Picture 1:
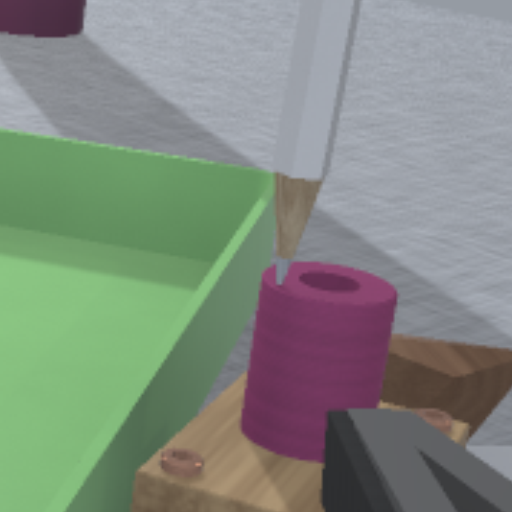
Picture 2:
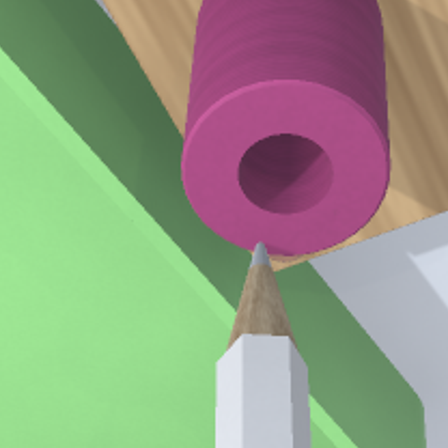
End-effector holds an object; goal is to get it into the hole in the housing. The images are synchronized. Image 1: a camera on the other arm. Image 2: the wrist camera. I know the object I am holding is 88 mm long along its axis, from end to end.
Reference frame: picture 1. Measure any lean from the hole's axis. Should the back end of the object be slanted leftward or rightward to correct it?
It should be slanted leftward.

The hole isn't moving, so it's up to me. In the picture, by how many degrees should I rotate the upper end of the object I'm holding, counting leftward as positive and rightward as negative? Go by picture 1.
2°
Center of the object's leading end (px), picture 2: (260, 245)
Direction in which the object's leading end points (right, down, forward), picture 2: [0.00, -0.76, 0.65]
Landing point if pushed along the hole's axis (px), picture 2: (260, 244)
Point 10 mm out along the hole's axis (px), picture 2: (283, 234)
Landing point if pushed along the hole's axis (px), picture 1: (279, 284)

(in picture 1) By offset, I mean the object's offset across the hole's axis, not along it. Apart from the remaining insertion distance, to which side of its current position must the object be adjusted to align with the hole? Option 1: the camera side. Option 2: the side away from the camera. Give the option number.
2

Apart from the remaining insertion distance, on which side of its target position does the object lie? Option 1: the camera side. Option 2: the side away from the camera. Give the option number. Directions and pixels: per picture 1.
1
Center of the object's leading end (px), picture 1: (279, 283)

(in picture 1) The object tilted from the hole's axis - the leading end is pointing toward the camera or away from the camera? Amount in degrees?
Away, 1°
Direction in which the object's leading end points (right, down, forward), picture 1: [-0.09, 0.94, 0.33]
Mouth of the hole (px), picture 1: (329, 282)
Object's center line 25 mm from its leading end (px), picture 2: (262, 407)

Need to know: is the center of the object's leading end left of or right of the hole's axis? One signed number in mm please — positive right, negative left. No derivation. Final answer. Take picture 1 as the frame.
-7.8

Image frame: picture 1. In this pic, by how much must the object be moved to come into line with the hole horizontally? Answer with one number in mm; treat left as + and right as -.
-7.8 mm
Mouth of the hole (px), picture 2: (285, 175)

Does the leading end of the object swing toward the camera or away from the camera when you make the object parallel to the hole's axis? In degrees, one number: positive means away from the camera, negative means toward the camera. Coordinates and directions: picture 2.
0

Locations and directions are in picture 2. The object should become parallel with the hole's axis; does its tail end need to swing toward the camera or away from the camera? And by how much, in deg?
0°
